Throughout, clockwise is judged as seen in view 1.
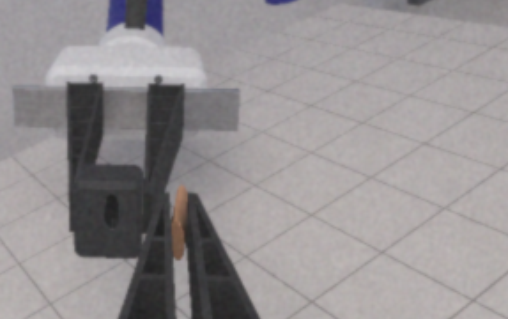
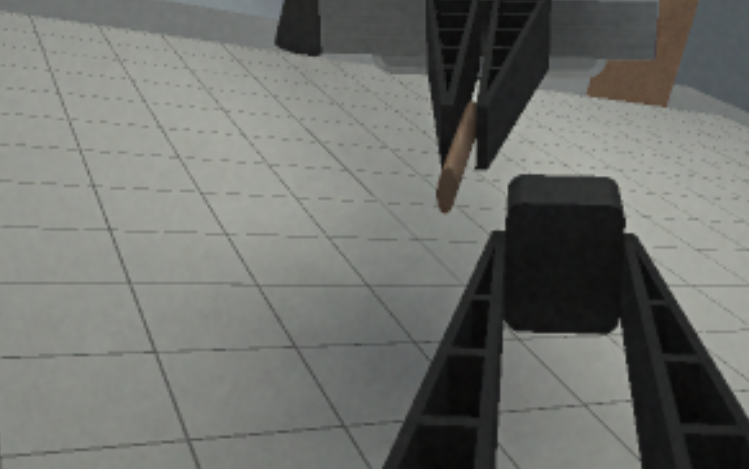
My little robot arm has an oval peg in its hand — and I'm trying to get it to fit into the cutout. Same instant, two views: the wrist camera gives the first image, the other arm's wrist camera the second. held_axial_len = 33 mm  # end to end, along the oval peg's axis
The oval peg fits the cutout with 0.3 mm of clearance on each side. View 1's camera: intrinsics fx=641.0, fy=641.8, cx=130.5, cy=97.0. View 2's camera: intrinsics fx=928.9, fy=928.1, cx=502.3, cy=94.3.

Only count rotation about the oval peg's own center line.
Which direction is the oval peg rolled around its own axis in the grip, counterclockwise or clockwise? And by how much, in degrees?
counterclockwise, 6°

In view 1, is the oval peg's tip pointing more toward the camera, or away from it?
away
